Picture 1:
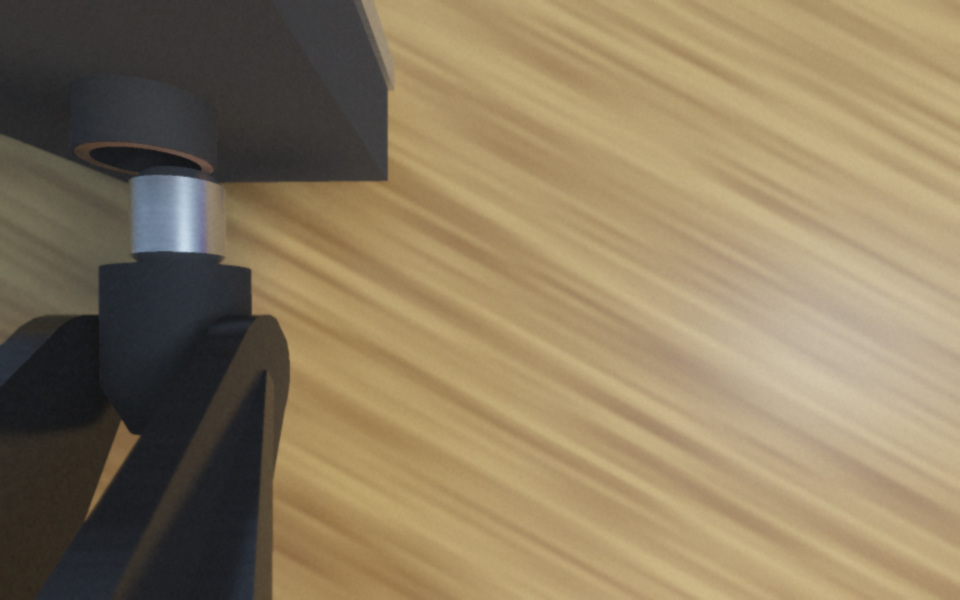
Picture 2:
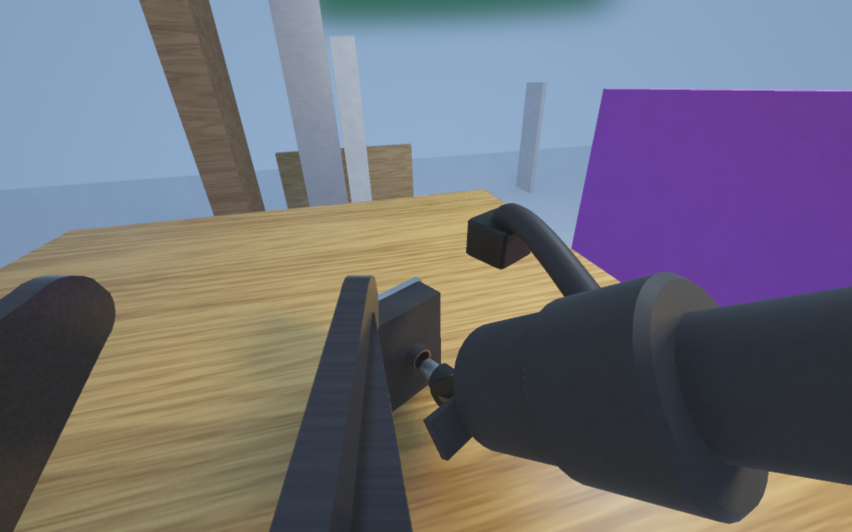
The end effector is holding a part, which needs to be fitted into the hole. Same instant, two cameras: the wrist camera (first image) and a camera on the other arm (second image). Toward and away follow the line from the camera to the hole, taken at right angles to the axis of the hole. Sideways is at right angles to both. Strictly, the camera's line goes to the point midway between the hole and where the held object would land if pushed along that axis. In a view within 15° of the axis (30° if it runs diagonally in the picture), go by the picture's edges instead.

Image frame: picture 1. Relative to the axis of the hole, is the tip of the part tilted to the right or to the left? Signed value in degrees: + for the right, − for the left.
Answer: -1
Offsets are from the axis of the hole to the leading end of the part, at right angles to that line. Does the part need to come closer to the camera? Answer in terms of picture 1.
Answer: Yes.
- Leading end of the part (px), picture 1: (178, 174)
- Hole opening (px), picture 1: (148, 162)
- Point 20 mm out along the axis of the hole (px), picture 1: (146, 307)
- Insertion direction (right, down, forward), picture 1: [-0.01, -1.00, 0.04]
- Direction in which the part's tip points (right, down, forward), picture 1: [-0.03, -1.00, 0.04]
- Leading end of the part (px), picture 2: (423, 365)
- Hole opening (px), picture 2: (422, 360)
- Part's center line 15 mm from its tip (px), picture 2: (439, 376)
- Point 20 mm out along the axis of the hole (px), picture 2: (443, 376)
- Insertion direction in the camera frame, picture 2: [-0.68, -0.34, 0.65]
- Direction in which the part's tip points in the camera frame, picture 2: [-0.70, -0.33, 0.64]
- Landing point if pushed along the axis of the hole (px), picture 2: (423, 364)
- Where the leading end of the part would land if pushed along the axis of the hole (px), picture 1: (178, 173)
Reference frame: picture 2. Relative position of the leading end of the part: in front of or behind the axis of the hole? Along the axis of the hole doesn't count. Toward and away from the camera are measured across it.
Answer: Behind
